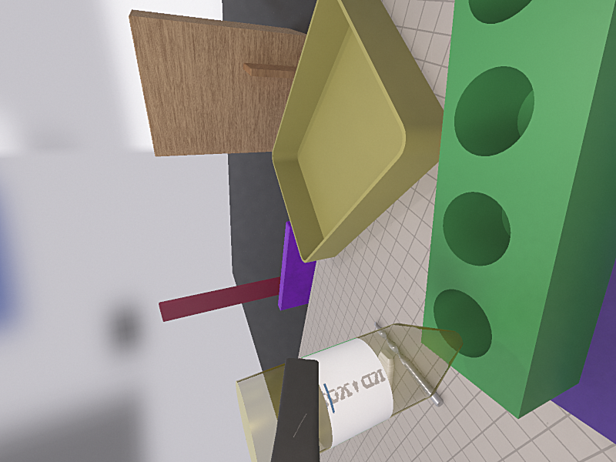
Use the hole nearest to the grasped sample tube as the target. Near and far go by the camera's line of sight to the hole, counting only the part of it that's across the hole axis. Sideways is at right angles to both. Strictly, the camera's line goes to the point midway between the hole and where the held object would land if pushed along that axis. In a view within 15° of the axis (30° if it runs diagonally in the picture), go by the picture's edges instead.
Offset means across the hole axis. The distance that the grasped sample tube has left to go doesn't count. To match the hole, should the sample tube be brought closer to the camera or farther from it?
Farther

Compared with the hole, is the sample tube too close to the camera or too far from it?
Too close

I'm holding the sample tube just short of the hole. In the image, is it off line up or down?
down
